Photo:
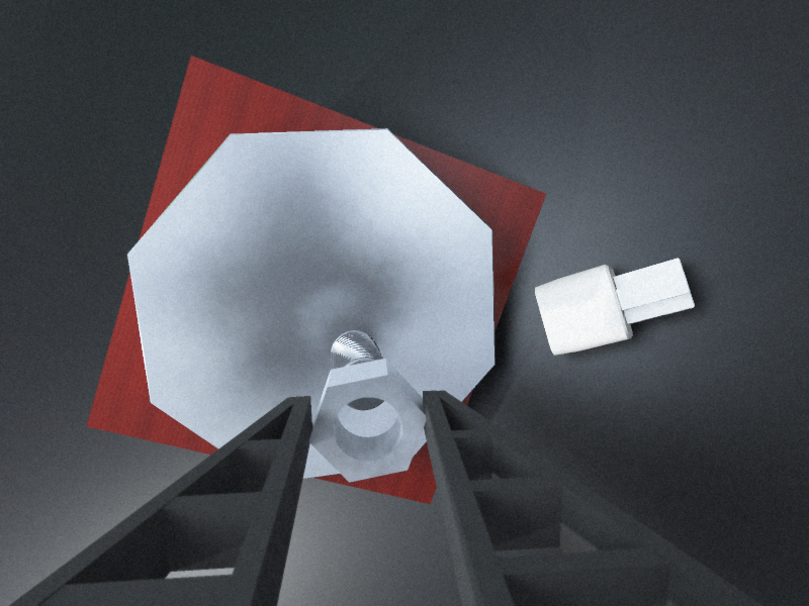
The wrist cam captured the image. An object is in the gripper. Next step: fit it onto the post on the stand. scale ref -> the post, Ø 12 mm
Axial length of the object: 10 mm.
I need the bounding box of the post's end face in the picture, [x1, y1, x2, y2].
[337, 358, 392, 410]
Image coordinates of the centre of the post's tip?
(364, 384)
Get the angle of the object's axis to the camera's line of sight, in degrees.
22°
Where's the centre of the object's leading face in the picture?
(368, 408)
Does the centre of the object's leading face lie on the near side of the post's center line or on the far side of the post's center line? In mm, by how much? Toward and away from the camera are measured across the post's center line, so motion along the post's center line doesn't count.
far side, 3 mm
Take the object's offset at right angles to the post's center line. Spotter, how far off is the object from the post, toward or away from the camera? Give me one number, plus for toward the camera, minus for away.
-3 mm
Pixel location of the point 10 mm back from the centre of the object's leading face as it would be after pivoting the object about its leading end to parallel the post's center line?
(374, 428)
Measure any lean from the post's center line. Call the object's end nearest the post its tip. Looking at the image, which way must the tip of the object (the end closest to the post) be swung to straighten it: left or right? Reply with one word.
left
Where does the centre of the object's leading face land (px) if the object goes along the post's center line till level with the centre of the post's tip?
(365, 399)
